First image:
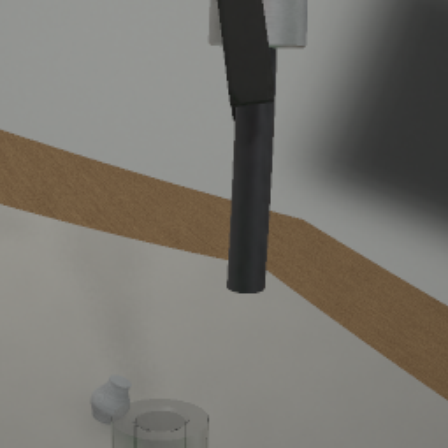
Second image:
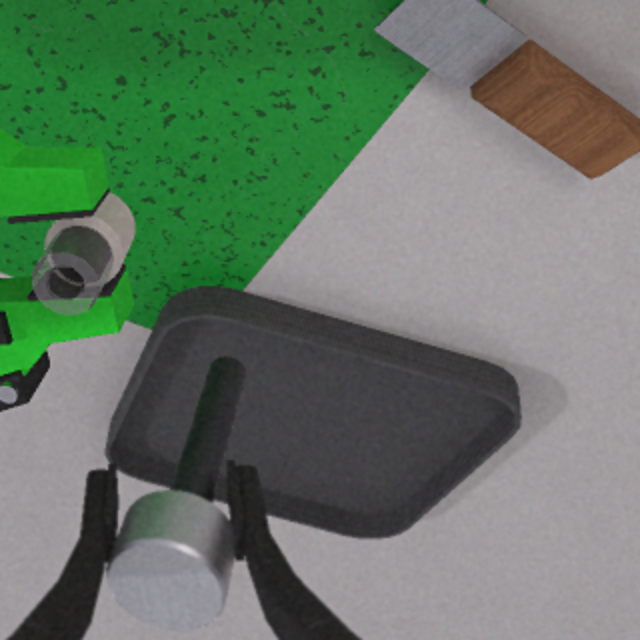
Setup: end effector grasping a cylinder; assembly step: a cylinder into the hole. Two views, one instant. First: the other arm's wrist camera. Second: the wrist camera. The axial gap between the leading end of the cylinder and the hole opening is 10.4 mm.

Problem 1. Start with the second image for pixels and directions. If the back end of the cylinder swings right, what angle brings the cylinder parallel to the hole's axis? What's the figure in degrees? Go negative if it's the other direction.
2
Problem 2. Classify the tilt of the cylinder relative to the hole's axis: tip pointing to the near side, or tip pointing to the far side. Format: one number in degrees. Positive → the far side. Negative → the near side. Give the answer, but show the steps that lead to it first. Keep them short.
If it were straight, the cylinder would be seen about 32° from end-on
It's seen about 35° from end-on
Its back end leans 35 - 32 = 3° to the far side, so its tip points to the near side
Answer: -3
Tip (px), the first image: (245, 287)
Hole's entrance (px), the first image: (160, 418)
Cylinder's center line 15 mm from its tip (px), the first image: (250, 202)
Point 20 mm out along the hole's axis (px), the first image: (161, 279)
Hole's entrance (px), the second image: (65, 284)
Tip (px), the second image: (227, 372)
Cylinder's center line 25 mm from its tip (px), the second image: (201, 462)
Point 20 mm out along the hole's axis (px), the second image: (36, 337)
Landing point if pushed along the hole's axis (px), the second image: (233, 342)
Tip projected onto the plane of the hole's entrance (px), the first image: (243, 343)
